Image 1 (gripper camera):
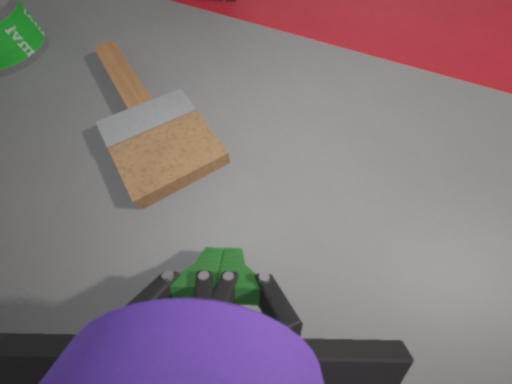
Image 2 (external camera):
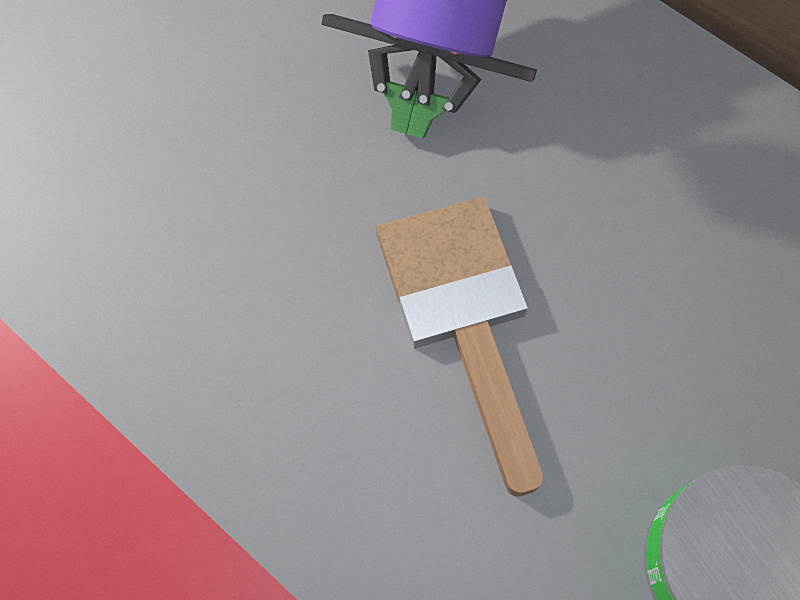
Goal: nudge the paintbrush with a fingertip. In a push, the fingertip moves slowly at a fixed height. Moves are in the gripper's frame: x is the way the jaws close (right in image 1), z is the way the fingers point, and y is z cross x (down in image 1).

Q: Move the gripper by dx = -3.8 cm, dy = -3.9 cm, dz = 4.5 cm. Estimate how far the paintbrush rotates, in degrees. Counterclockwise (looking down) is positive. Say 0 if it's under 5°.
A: 0
